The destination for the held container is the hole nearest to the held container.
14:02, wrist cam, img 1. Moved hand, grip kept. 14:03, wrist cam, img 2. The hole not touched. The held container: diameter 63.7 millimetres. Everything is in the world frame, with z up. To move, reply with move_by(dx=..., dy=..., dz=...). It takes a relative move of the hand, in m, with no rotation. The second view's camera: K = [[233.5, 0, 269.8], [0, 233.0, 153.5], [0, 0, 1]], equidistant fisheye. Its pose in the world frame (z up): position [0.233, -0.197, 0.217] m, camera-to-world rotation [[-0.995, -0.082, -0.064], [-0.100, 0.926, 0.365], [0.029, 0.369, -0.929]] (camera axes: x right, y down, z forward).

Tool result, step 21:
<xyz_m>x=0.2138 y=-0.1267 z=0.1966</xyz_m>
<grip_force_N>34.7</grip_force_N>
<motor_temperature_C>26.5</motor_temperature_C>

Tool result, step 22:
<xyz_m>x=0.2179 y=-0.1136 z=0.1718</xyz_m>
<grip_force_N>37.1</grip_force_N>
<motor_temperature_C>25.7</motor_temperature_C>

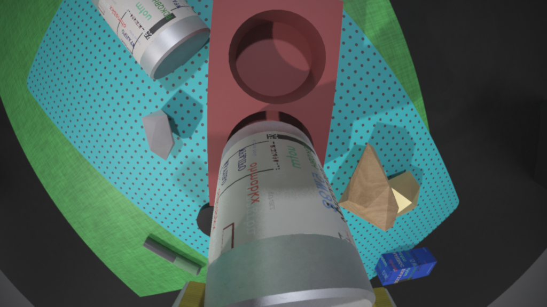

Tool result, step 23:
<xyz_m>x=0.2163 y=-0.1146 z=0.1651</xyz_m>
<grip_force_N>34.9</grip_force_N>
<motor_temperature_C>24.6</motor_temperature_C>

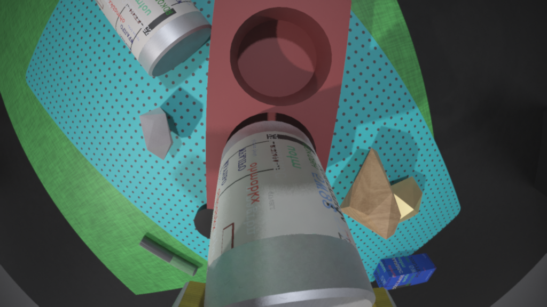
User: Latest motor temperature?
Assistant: 24.6 C

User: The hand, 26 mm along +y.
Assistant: move_by(dx=0.0000, dy=0.0260, dz=0.0000)
